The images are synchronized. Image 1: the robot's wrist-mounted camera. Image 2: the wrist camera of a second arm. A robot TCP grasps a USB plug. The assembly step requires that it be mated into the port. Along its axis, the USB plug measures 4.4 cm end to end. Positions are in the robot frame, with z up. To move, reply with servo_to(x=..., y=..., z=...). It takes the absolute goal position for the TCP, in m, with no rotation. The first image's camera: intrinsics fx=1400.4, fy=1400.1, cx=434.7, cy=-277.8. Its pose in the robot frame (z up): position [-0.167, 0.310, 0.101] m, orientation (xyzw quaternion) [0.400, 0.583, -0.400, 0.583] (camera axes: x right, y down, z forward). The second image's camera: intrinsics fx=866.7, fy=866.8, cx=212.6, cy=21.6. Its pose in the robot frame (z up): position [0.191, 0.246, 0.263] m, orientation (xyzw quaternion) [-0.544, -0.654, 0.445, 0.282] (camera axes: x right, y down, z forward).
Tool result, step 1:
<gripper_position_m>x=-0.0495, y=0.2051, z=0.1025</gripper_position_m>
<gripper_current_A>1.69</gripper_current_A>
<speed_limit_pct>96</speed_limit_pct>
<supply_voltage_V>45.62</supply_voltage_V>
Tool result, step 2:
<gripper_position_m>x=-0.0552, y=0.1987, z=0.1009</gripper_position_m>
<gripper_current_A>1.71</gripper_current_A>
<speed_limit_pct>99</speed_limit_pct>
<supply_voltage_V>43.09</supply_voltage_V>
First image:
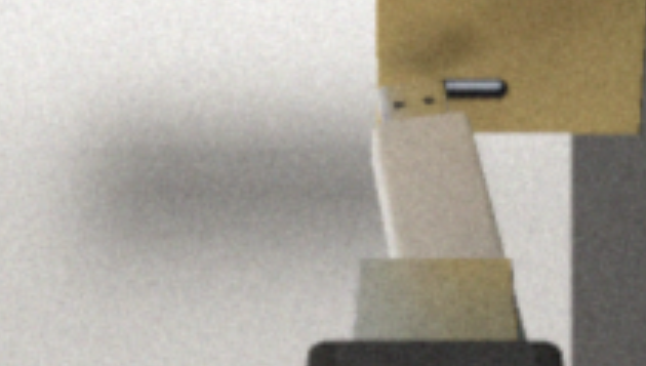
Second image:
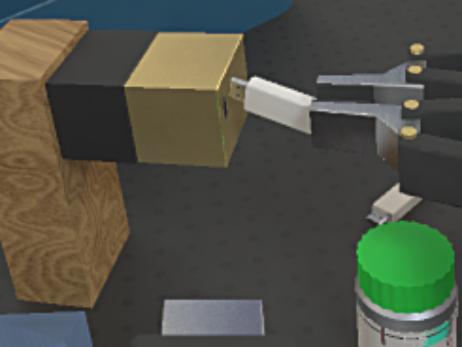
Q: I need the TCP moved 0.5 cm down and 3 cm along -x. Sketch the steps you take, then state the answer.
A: Now at x=-0.0552, y=0.1987, z=0.1009
Move by x=-0.0300, y=0.0000, z=-0.0050
x: -0.0552 - 0.0300 = -0.0852
y: 0.1987 + 0.0000 = 0.1987
z: 0.1009 - 0.0050 = 0.0959
Final answer: servo_to(x=-0.0852, y=0.1987, z=0.0959)
